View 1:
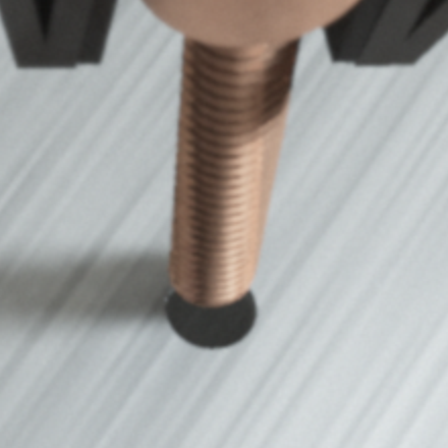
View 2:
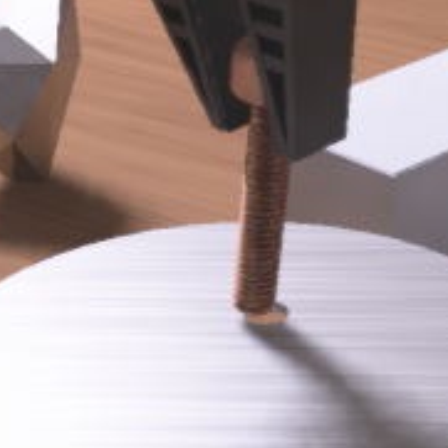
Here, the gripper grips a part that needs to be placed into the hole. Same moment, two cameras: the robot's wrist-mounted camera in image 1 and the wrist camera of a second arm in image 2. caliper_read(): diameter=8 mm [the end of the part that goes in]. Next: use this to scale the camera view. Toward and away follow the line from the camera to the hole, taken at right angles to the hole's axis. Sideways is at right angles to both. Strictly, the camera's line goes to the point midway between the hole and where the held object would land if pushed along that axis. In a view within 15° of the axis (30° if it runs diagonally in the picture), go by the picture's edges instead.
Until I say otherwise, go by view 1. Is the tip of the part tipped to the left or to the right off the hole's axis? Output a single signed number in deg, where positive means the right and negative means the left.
6

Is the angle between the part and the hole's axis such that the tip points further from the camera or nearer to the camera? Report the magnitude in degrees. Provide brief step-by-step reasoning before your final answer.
If it were straight, the part would be seen about 32° from end-on
It's seen about 27° from end-on
Its upper end leans 32 - 27 = 5° nearer to the camera, so its tip points further from the camera
Answer: 5° further

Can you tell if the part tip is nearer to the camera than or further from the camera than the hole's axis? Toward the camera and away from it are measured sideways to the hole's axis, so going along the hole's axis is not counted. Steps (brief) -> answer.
View 1: tip at (212,270), hole at (211,309)
View 2: tip at (253,304), hole at (266,312)
Let g be the gap along the axis, d the offset away from view 1's camera, and s the offset to the right in view 1
s ≈ -1.3 mm
In view 1 it looks 3.3 mm out along the axis: 0.51 g + 0.86 d + 0.01 s = 3.3
In view 2 it looks 1.5 mm out along the axis: 0.87 g - 0.05 d + 0.48 s = 1.5
Solving: g = 2.6 mm, d = 2.3 mm
Answer: further
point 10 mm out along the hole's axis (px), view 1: (234,253)
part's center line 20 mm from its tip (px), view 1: (227,152)
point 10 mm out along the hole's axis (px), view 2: (264,263)
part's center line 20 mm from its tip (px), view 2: (263,209)
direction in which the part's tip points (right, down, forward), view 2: [-0.10, 0.82, 0.57]
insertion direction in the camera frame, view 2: [0.02, 0.87, 0.49]
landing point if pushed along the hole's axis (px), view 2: (254,317)
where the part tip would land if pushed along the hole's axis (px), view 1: (206,284)

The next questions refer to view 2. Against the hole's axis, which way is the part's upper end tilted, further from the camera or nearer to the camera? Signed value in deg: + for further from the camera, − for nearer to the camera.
-6

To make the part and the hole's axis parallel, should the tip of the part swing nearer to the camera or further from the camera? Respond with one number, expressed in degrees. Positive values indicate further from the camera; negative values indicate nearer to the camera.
-6
